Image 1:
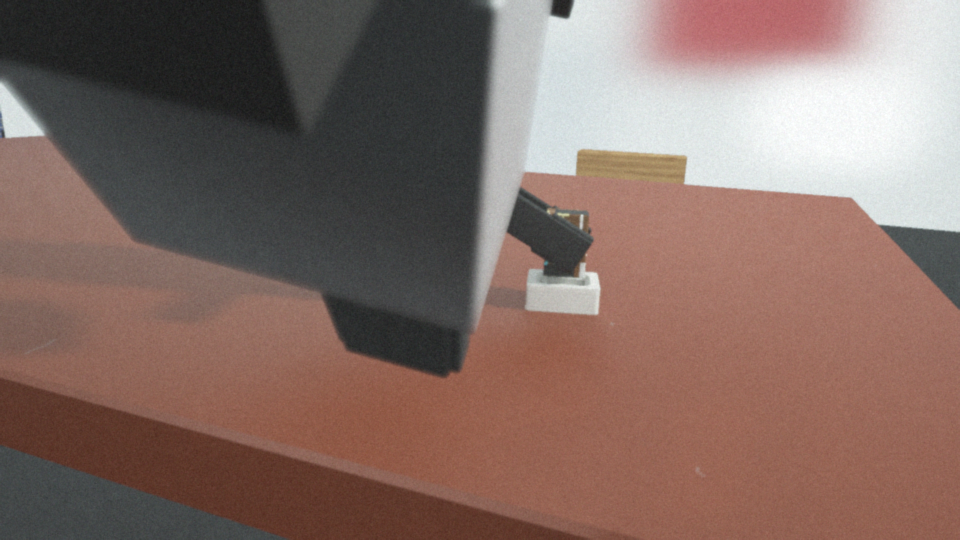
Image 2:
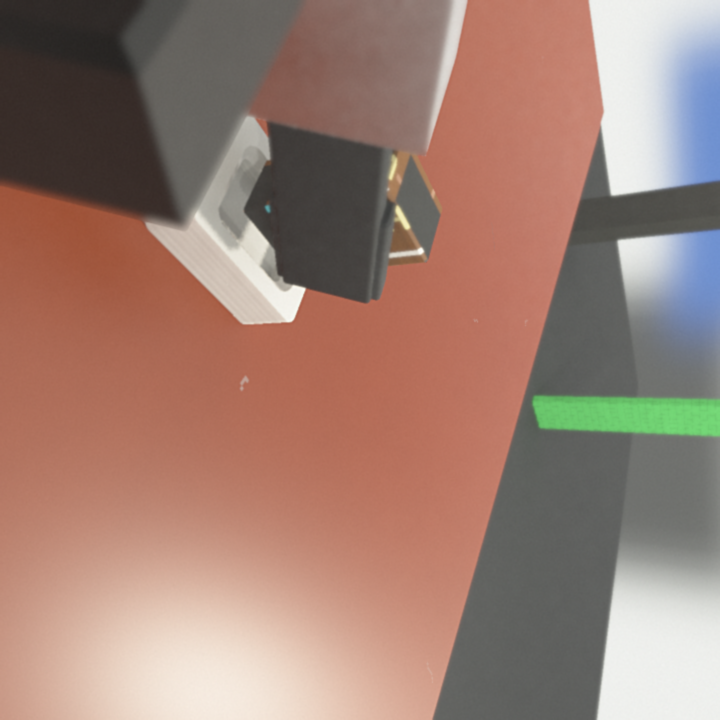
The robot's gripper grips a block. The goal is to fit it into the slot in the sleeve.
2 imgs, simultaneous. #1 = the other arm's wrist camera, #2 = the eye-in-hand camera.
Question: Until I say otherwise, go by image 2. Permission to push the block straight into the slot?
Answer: Yes. It's lined up and straight, so push it straight in.

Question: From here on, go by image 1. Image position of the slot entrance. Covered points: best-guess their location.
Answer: (563, 278)

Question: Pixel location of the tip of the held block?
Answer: (563, 273)

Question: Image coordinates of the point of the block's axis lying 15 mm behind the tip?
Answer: (565, 240)

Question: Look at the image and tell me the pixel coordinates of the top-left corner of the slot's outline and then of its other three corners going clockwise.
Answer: (540, 272), (584, 275), (586, 284), (540, 282)

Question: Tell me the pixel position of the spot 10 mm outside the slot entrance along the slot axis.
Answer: (564, 256)

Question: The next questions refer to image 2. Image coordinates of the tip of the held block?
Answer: (280, 219)

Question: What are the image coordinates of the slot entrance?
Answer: (269, 221)

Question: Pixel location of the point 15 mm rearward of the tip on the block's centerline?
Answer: (349, 208)

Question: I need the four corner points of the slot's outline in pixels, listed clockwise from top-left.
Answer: (253, 152), (308, 228), (285, 285), (223, 212)

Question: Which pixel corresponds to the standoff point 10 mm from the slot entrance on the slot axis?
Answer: (313, 214)

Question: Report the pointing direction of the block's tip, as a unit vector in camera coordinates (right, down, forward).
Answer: [-0.85, 0.01, 0.52]

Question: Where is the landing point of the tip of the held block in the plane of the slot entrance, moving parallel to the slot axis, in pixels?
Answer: (270, 221)

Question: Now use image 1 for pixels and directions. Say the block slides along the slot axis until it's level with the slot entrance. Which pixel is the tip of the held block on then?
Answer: (563, 278)
